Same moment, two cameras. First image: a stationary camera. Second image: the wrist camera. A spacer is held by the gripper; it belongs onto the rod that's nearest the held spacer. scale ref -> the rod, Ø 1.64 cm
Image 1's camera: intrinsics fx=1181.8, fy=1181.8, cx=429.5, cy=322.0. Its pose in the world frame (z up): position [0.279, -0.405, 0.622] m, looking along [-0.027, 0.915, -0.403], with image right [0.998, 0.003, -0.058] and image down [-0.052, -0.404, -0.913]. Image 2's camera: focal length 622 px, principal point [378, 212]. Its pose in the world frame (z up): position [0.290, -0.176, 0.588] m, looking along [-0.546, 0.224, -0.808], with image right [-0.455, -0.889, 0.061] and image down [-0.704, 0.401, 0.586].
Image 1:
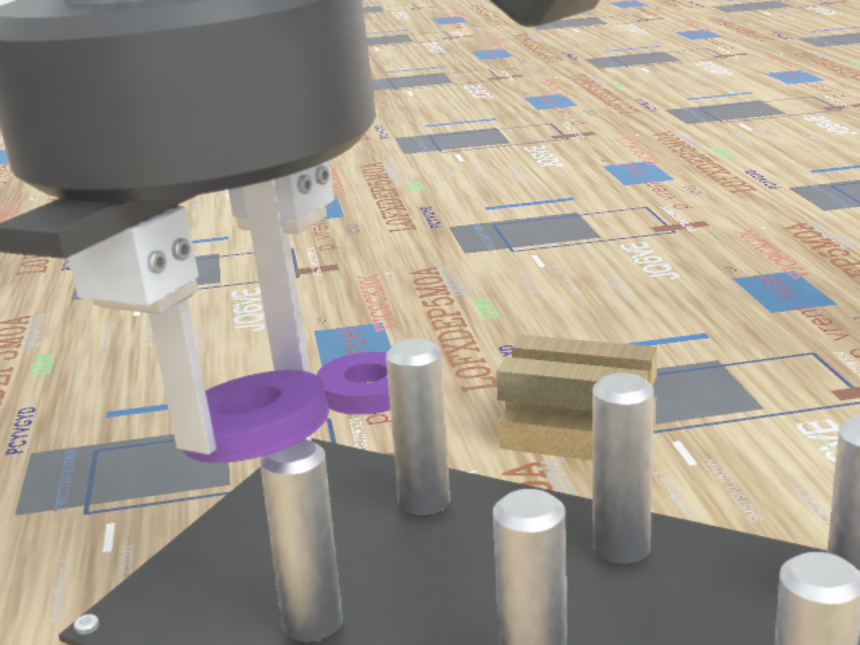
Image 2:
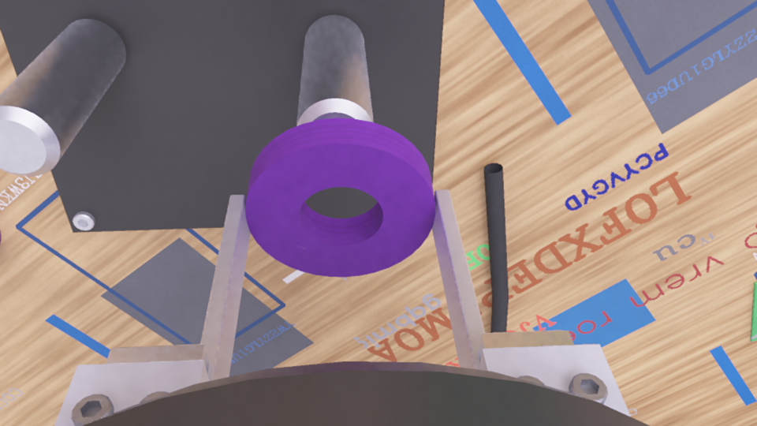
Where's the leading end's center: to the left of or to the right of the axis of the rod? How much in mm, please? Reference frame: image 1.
8.1 mm left
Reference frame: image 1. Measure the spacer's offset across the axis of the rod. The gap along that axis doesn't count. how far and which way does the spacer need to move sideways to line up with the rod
8.1 mm right
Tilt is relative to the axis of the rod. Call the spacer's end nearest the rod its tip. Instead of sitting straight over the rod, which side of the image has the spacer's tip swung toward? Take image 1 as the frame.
Right
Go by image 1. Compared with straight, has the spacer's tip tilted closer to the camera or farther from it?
Closer to the camera.
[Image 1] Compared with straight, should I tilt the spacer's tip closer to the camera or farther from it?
Farther from the camera.
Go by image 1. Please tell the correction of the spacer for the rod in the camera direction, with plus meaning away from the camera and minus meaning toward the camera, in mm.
-5.3 mm
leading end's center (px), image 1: [256, 428]
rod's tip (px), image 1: [291, 450]
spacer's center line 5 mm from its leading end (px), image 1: [251, 410]
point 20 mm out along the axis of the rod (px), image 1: [282, 379]
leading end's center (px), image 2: [341, 190]
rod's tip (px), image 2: [335, 139]
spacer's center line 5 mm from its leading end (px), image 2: [341, 207]
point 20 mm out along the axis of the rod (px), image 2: [336, 193]
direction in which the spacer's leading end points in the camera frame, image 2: [-0.05, -0.71, 0.70]
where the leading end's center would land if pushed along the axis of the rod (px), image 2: [340, 178]
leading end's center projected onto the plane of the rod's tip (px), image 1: [258, 444]
